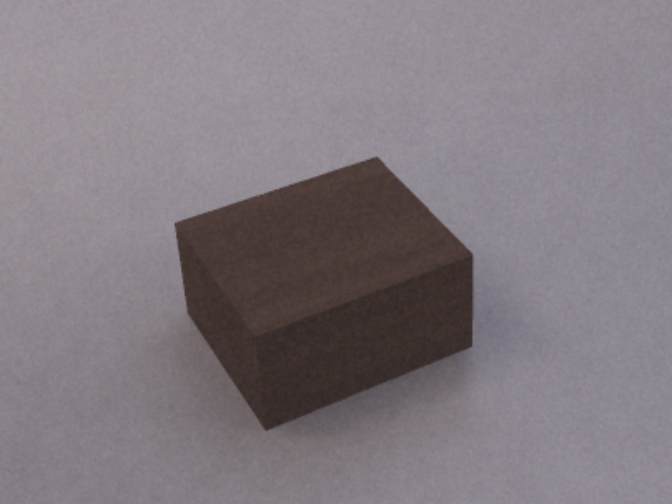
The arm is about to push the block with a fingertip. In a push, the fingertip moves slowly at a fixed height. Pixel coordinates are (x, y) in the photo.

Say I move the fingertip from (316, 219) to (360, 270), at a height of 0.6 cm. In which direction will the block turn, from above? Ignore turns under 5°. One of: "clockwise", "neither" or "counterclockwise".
clockwise
